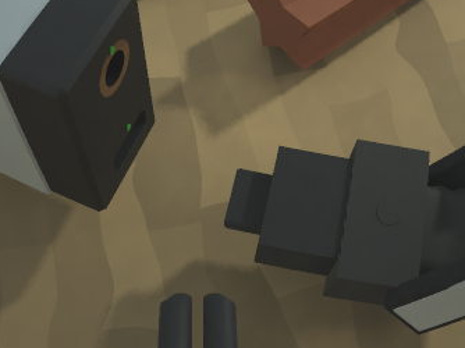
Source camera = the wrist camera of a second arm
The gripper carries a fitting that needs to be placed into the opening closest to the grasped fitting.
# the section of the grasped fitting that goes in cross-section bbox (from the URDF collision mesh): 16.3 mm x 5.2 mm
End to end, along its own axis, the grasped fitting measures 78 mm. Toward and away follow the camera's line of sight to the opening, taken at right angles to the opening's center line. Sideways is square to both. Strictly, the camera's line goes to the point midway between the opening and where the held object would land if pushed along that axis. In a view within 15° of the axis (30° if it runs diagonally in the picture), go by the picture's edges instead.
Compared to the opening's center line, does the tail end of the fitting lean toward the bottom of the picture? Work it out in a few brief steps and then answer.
Tip at (230, 197)
50 mm back along its center line: (413, 230)
If it were straight, that would be at (410, 255)
The difference has a component of 24.7 px toward the top of the picture
At about 3.79 px/mm, that's 24.7 / 3.79 = 6.5 mm
Its tail end leans asin(6.5 / 50) = 7° that way, so its tip points toward the bottom of the picture
So: no

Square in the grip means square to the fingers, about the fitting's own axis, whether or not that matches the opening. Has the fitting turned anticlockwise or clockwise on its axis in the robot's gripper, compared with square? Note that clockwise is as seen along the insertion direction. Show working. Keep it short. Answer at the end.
Across its tip, its midline runs from (224, 224) to (236, 171)
Square in the fingers, that would run from (224, 219) to (236, 176)
So it's rolled about 19° anticlockwise
So: anticlockwise

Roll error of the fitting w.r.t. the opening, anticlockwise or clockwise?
anticlockwise

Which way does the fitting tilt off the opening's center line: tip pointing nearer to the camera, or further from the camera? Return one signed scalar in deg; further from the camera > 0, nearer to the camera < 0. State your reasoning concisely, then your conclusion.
If it were straight, the fitting would be seen about 81° from end-on
It's seen about 87° from end-on
Its tail end leans 87 - 81 = 6° further from the camera, so its tip points nearer to the camera
So: -6
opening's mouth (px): (130, 140)
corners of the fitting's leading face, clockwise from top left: (237, 168), (236, 175), (223, 227), (224, 220)
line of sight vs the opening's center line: 71°
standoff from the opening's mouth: 31.0 mm
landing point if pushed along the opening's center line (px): (126, 158)
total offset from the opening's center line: 5.7 mm
